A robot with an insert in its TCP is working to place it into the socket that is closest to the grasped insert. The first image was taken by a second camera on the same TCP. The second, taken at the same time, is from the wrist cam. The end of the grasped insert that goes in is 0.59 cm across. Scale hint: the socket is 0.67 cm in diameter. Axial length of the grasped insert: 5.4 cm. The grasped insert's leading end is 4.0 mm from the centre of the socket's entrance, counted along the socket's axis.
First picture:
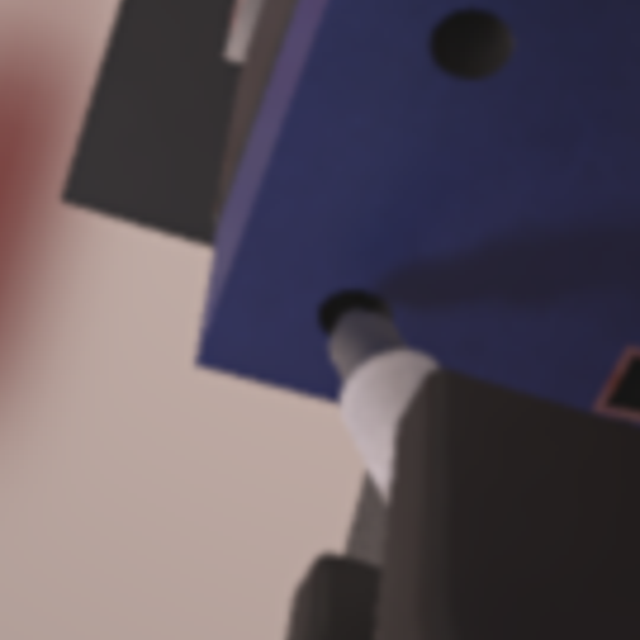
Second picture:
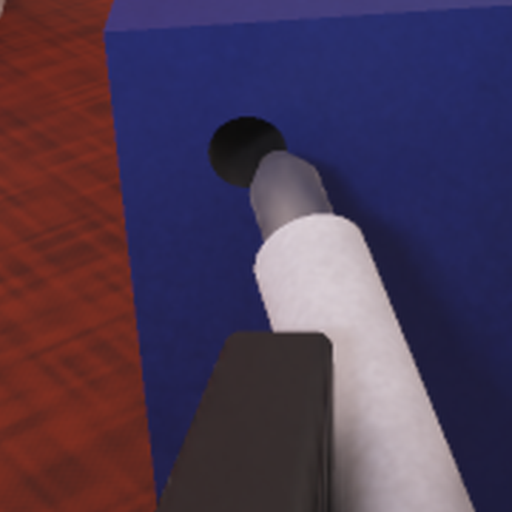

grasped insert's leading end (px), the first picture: (353, 324)
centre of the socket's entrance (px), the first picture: (354, 317)
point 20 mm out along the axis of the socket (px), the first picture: (347, 482)
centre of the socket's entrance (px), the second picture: (247, 152)
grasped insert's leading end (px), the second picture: (276, 163)
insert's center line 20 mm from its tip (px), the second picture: (339, 338)
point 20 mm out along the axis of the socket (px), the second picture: (234, 276)
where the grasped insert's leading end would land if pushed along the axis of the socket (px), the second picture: (277, 142)
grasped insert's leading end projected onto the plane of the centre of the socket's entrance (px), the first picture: (355, 294)
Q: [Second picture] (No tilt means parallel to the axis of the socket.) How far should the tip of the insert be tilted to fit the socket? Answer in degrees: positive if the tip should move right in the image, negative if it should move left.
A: +16.3°
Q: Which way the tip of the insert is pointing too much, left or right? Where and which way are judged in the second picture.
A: It points too much to the left.
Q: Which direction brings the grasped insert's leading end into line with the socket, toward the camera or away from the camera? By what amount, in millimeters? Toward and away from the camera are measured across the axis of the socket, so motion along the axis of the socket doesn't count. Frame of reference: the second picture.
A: 1.2 mm away
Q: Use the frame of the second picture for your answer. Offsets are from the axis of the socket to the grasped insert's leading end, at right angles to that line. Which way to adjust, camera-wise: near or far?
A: Far.
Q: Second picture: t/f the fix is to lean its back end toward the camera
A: true
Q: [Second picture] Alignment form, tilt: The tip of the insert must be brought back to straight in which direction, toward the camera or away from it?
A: The tip must be brought back 12.2° away from the camera.
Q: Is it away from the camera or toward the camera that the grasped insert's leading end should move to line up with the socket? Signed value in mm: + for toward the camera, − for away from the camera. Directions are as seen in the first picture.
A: -2.7
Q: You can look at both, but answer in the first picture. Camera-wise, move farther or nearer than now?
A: Farther
